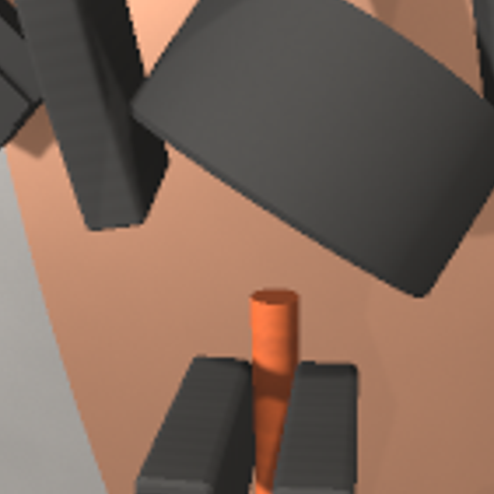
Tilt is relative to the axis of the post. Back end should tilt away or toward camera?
toward
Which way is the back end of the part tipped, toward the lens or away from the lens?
Away from the lens
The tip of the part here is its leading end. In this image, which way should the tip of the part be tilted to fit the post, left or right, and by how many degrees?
Right, 32 degrees
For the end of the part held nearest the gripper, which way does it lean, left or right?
right
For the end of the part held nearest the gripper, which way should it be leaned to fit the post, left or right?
left
